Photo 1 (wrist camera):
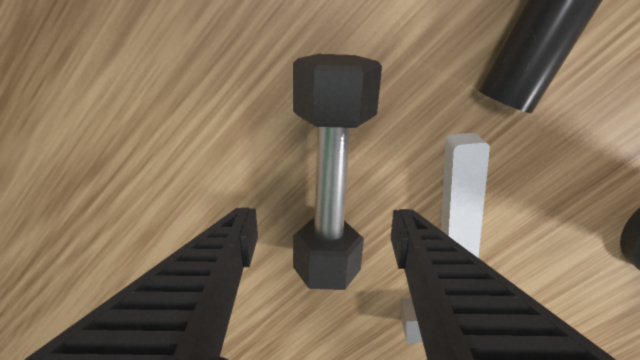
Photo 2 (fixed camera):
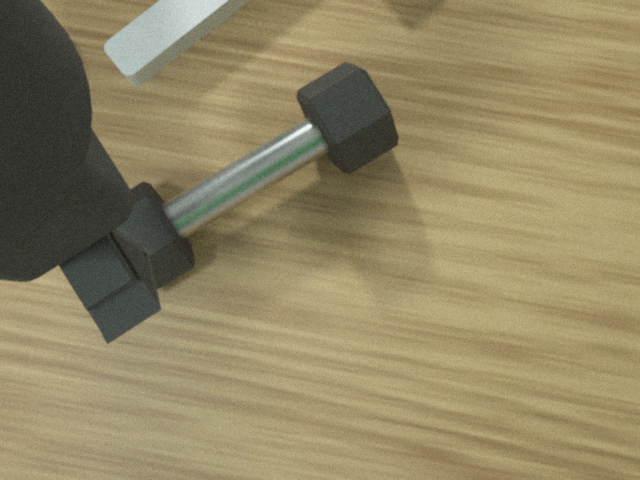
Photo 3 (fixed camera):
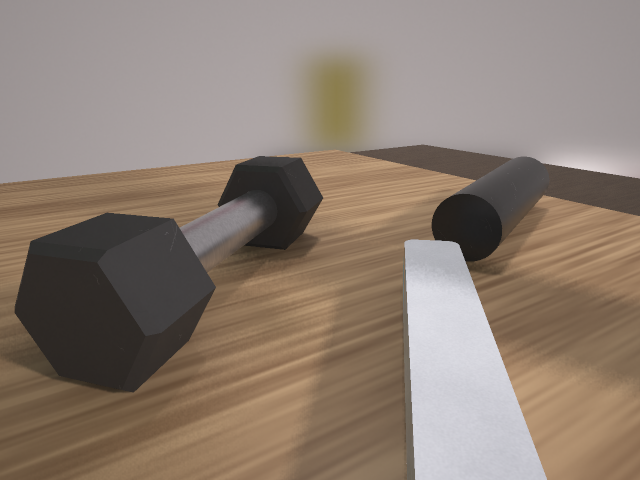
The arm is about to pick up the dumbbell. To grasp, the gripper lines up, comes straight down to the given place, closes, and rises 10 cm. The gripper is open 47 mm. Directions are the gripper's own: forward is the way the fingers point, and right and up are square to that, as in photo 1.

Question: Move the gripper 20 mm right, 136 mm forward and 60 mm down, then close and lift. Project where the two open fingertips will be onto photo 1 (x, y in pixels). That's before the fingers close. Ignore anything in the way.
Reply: [319, 190] and [383, 191]

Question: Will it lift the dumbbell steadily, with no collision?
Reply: No.

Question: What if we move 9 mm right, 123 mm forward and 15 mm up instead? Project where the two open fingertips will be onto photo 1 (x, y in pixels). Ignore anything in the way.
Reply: [302, 94] and [377, 94]

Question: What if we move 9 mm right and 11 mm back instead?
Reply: [278, 241] and [423, 243]
